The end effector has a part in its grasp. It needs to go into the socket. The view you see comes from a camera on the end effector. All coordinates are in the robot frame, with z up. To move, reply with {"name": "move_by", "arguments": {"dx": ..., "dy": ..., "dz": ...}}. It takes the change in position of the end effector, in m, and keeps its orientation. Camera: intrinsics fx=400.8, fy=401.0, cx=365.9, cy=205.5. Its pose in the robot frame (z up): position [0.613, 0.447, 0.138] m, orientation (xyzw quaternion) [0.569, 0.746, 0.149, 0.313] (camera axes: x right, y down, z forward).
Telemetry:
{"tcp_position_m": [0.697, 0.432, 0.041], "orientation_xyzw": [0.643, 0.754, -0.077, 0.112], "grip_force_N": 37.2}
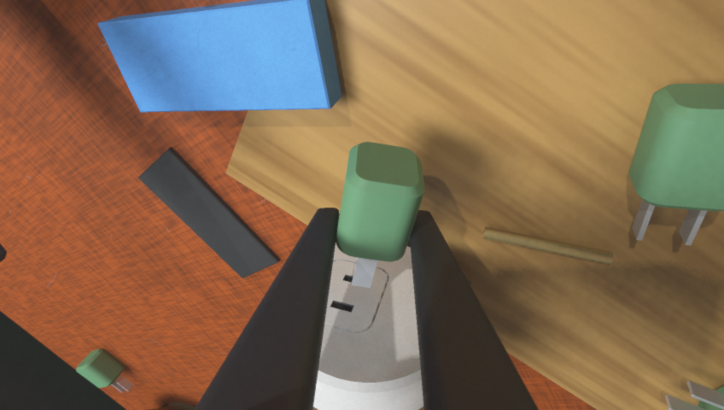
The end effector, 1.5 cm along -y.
{"name": "move_by", "arguments": {"dx": 0.000, "dy": -0.015, "dz": 0.000}}
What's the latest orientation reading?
[0.643, 0.754, -0.077, 0.112]
